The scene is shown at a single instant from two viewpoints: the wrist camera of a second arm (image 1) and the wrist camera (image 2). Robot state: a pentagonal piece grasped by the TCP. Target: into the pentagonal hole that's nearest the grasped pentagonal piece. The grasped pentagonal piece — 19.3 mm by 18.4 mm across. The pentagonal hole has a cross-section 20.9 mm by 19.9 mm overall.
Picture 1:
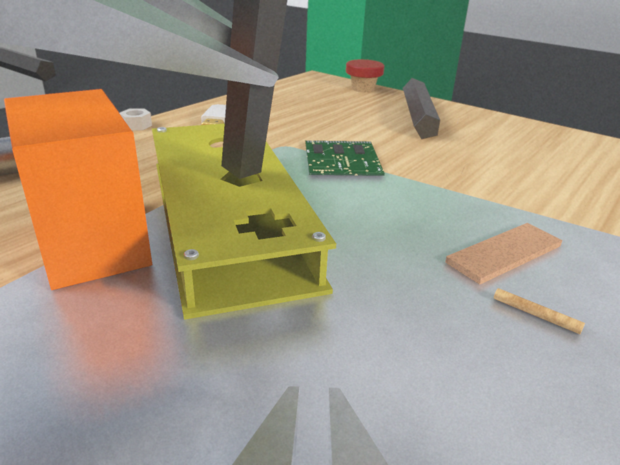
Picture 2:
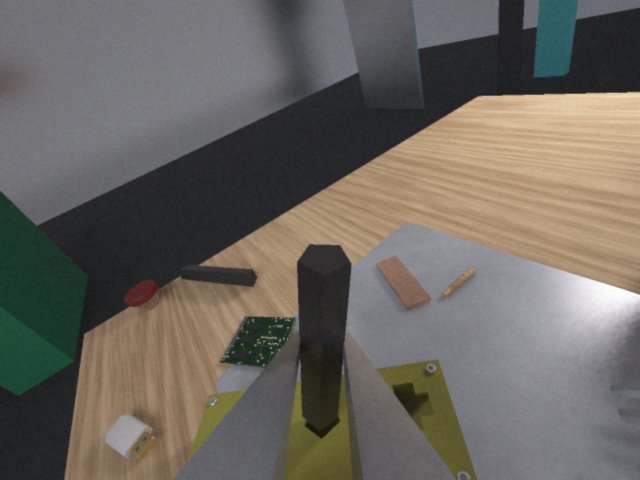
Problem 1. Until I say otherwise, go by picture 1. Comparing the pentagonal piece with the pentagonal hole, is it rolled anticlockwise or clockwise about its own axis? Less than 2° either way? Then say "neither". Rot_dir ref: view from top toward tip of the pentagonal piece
neither
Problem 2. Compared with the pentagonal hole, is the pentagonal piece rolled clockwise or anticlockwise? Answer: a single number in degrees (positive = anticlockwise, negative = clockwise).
0
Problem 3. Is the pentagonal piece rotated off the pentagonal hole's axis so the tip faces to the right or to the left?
Left
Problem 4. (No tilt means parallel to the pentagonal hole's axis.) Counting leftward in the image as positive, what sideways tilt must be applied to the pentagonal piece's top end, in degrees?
6°
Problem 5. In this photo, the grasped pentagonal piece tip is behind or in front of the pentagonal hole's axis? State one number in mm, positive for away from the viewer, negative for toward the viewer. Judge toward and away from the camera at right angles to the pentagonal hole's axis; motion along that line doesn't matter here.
-0.9
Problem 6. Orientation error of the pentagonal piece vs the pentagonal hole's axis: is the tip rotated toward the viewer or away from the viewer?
Away
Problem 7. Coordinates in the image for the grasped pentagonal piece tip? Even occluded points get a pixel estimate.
[242, 165]
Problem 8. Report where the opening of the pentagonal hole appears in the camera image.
[242, 177]
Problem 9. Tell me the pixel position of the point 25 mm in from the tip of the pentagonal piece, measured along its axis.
[246, 123]
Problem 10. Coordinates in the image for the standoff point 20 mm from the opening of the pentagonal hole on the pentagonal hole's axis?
[240, 138]
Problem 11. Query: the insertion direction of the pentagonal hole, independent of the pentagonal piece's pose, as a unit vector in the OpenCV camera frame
[-0.04, 0.86, 0.51]
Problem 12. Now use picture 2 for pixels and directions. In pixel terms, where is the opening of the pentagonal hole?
[322, 417]
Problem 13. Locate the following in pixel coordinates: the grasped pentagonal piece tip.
[320, 411]
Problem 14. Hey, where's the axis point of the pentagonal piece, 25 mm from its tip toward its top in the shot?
[320, 385]
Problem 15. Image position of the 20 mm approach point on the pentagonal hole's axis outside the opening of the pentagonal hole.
[310, 399]
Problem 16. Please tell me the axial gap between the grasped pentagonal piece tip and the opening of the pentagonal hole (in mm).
6.6
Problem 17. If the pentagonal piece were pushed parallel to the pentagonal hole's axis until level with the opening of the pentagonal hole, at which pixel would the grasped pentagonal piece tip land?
[323, 416]
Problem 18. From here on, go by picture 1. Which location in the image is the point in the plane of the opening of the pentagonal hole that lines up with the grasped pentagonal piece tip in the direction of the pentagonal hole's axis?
[242, 178]
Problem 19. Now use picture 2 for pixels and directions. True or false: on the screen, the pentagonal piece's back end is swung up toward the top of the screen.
True
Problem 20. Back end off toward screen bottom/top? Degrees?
Toward screen top, 2°
